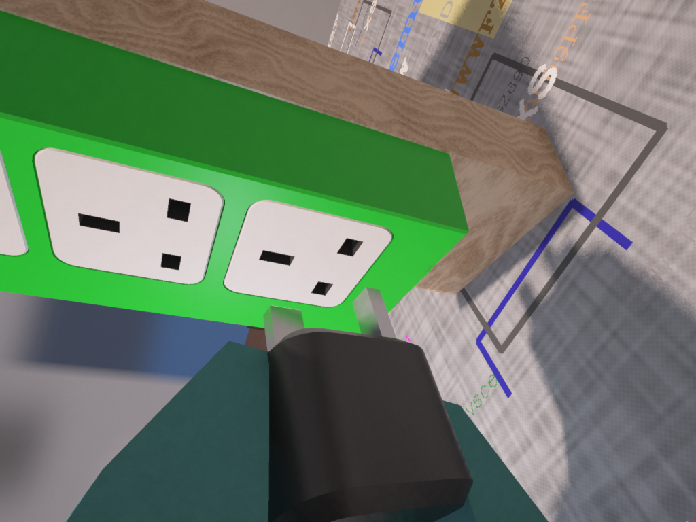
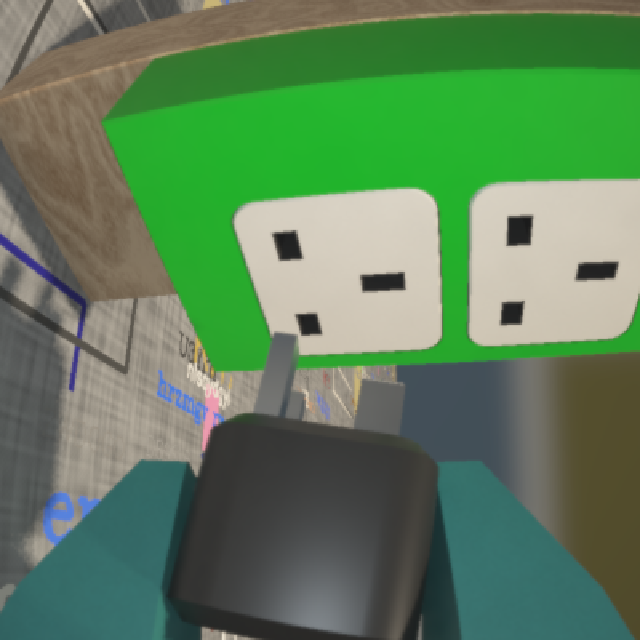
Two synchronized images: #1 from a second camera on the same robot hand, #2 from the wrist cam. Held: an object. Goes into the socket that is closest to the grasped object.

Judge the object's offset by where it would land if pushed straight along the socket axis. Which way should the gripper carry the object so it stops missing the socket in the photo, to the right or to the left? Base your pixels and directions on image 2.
It should carry it to the left.
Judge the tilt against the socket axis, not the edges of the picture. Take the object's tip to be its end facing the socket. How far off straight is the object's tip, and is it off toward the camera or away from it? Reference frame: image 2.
10°, toward the camera
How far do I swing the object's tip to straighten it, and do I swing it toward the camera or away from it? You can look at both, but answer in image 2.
10°, away from the camera
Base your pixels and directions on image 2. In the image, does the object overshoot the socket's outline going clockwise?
Yes.
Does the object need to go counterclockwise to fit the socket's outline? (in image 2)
Yes
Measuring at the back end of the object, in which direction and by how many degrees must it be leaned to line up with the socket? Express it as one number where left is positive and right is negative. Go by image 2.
-6°
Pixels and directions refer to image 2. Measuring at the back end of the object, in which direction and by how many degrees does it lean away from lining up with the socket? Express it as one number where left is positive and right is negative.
+6°
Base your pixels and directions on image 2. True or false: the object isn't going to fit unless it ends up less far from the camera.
True
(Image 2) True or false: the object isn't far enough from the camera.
False
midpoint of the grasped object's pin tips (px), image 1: (309, 315)
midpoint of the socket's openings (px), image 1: (303, 263)
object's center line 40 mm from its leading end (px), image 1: (345, 489)
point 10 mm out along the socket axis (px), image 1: (302, 294)
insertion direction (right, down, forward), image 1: [-0.04, -0.82, 0.57]
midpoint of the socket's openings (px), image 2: (345, 284)
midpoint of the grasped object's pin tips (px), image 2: (342, 378)
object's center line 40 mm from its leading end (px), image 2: (300, 597)
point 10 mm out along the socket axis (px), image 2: (342, 321)
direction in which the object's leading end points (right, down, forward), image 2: [0.18, -0.84, 0.52]
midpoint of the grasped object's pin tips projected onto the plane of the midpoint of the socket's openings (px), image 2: (348, 304)
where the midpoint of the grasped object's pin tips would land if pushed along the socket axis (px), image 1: (310, 252)
